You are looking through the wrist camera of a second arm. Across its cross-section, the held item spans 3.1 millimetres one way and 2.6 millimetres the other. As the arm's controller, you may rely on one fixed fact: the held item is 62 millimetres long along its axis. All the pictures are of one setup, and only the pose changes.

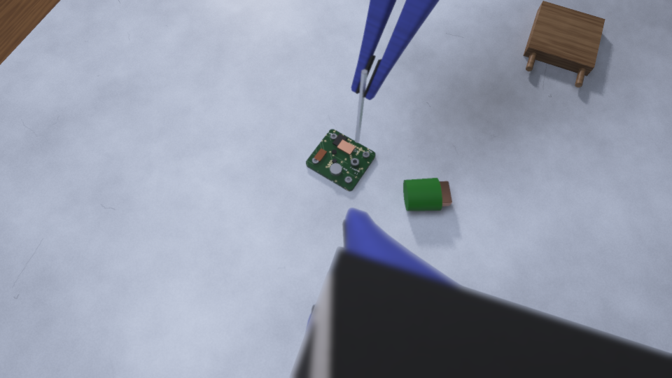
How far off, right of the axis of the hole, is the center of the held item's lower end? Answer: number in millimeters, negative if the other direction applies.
0.0
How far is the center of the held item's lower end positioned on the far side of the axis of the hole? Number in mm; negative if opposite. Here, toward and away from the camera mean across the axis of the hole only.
0.0
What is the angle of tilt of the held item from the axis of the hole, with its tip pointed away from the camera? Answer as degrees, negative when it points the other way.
0
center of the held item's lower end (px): (357, 140)
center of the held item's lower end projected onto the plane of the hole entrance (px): (354, 161)
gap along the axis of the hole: 26.7 mm

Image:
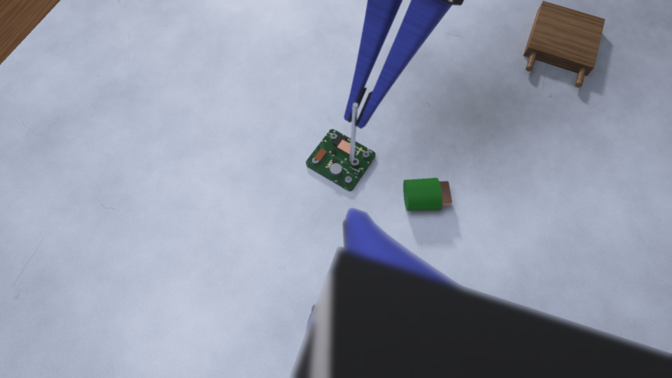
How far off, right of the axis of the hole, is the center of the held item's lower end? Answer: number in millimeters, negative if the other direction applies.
-2.1
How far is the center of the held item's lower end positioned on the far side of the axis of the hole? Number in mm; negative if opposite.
-4.3
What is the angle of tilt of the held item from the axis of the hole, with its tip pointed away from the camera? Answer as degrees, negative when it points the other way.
2
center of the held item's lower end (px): (351, 159)
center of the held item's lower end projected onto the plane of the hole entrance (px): (351, 167)
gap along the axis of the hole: 10.1 mm

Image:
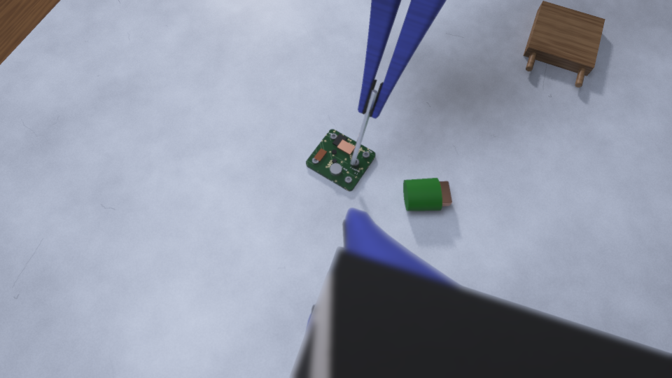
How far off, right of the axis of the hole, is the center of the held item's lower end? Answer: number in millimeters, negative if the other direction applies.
-1.5
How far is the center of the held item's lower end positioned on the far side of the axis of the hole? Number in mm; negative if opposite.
-2.8
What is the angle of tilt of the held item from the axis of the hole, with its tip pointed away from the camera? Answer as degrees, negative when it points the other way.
-12
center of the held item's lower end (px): (352, 163)
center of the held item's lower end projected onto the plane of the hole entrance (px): (352, 165)
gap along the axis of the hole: 2.4 mm
